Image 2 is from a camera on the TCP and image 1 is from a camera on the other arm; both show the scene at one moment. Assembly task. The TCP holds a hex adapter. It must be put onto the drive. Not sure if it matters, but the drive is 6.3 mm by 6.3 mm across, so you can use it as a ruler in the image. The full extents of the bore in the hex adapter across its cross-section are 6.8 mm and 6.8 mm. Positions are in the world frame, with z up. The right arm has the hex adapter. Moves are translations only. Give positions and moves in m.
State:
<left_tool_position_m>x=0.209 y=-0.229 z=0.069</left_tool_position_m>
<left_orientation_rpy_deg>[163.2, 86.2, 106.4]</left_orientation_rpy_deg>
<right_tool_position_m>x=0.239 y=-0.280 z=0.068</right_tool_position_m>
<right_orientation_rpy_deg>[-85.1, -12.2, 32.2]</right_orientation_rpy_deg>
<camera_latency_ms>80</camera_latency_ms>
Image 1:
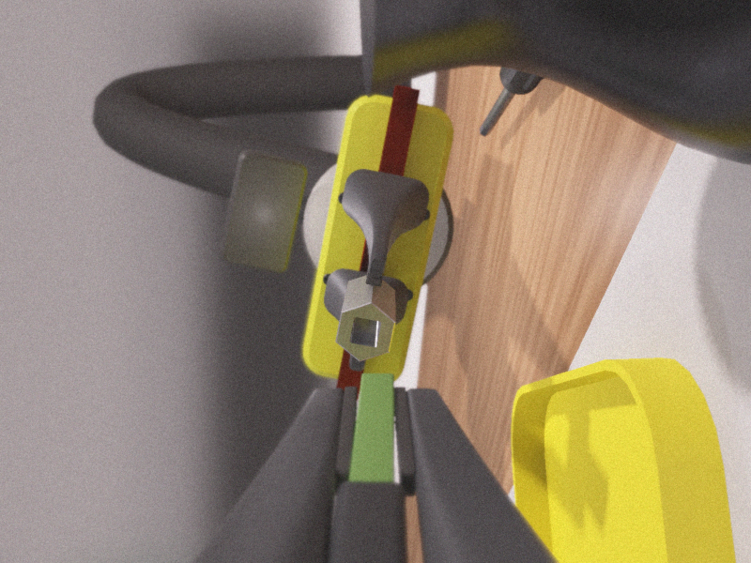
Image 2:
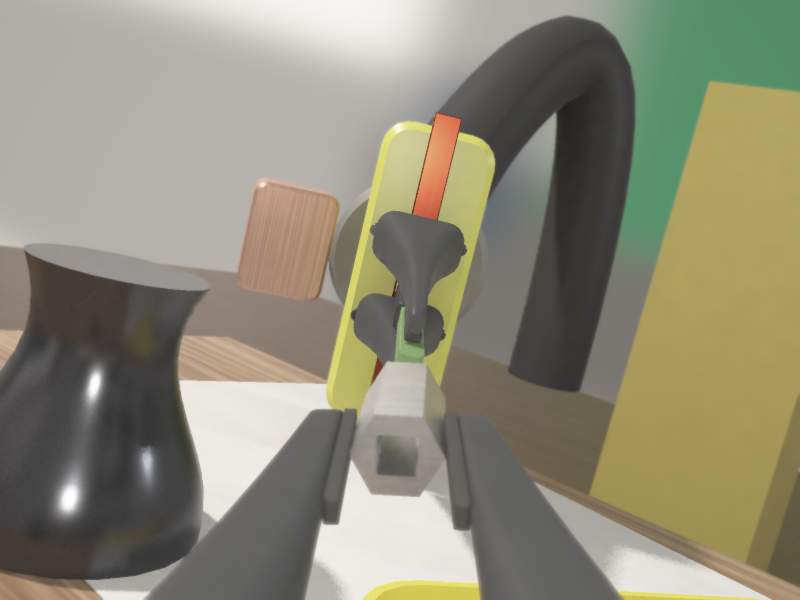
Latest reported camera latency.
80 ms
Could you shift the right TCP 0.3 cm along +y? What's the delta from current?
x=0.000 y=0.003 z=0.000
